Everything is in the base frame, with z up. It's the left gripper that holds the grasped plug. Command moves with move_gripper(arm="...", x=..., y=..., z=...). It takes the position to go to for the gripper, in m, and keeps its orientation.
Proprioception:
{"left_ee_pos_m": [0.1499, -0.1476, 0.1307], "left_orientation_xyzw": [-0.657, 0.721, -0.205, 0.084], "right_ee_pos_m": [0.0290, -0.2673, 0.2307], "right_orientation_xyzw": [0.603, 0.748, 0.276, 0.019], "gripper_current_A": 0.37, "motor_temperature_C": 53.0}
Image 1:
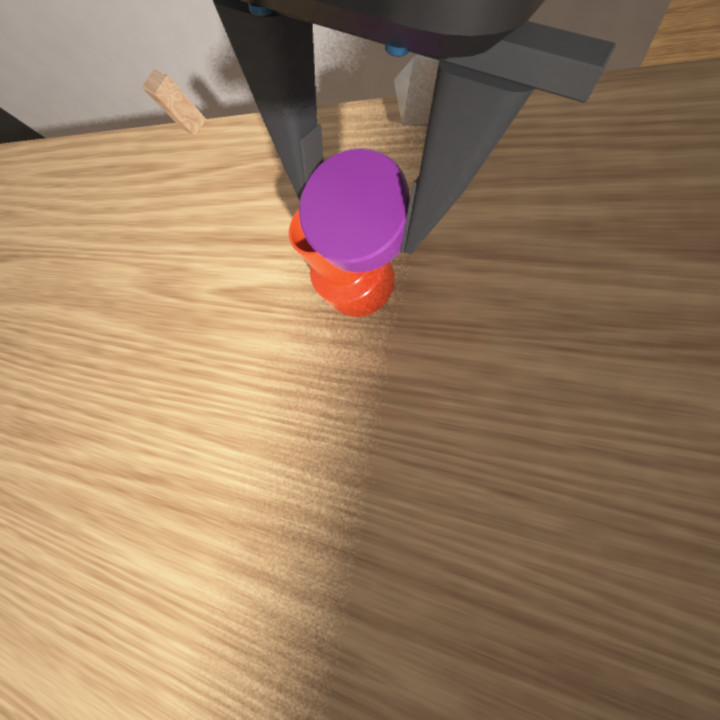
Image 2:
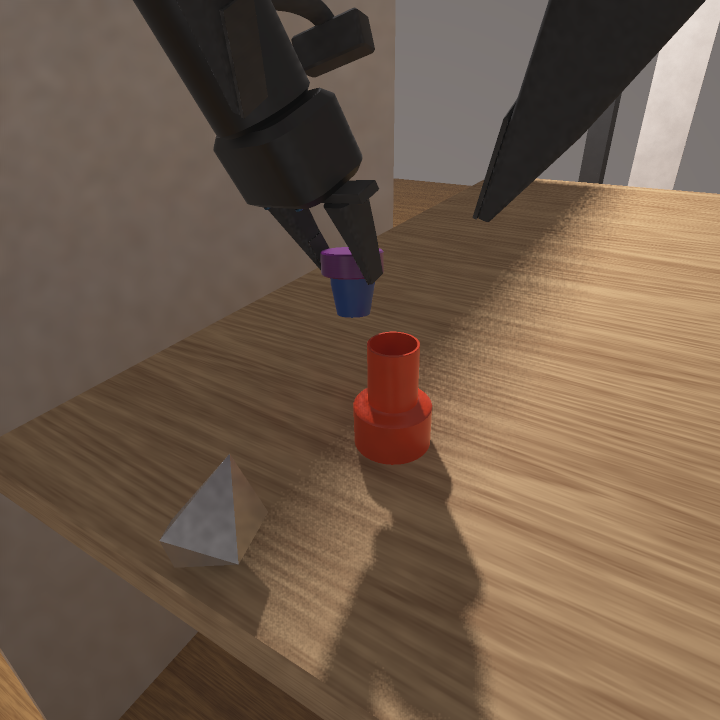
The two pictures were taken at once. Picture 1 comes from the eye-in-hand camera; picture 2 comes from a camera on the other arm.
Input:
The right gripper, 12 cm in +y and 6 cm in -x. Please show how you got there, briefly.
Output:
Now at [0.0290, -0.2673, 0.2307]
Move by [-0.0600, 0.1200, 0.0000]
x: 0.0290 - 0.0600 = -0.0310
y: -0.2673 + 0.1200 = -0.1473
z: 0.2307 + 0.0000 = 0.2307
=> move_gripper(arm="right", x=-0.0310, y=-0.1473, z=0.2307)
